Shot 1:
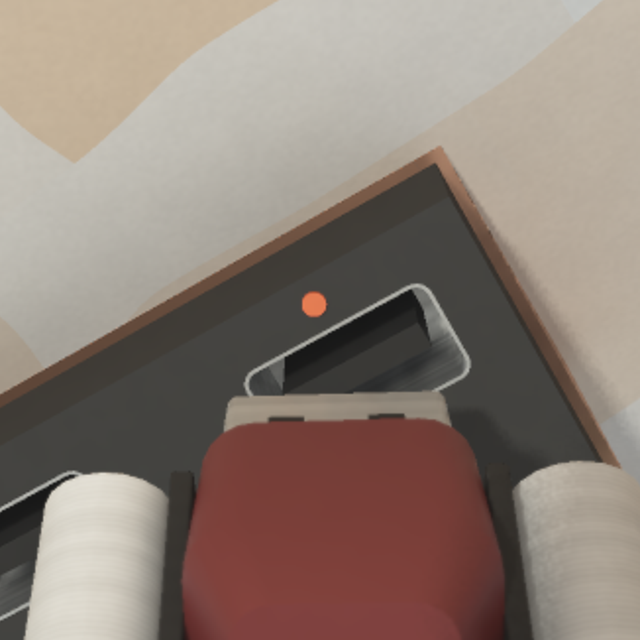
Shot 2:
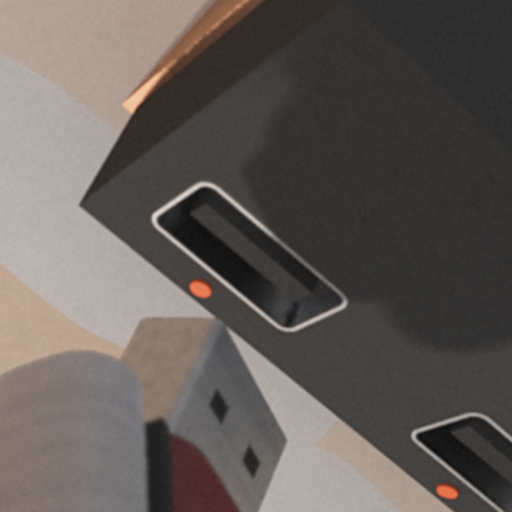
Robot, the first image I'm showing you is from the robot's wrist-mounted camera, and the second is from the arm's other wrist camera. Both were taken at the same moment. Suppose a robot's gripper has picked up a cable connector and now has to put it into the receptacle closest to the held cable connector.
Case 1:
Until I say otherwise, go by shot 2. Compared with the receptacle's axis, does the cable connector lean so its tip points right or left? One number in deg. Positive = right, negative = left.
0
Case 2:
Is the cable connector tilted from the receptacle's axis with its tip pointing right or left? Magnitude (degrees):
0°
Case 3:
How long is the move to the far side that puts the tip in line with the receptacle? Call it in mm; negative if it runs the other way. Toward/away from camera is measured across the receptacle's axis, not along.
-1
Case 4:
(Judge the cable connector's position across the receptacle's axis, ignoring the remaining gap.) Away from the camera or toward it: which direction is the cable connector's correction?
Toward the camera.
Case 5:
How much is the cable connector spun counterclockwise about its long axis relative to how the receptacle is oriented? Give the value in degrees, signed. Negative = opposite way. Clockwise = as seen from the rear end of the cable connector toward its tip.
-28
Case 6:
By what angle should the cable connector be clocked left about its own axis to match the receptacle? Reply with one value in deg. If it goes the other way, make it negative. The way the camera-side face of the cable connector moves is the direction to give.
28
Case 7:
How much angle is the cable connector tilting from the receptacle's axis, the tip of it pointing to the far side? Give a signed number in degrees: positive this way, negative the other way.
0
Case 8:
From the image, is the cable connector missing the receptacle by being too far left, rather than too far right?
No
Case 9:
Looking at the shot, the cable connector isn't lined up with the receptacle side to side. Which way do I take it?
Left
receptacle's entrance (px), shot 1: (356, 374)
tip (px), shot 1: (336, 442)
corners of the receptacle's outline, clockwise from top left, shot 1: (243, 379), (421, 282), (471, 369), (294, 462)
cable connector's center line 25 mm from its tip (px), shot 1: (342, 604)
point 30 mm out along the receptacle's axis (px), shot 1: (368, 531)
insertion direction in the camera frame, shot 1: [0.07, -0.31, 0.95]
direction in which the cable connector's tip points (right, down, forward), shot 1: [0.07, -0.32, 0.95]
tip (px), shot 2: (216, 380)
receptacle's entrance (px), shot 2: (248, 260)
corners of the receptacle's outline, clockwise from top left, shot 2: (151, 219), (207, 181), (349, 301), (285, 331)
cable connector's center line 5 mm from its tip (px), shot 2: (194, 426)
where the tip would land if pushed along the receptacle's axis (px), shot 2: (265, 274)
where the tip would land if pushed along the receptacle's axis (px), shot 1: (335, 386)
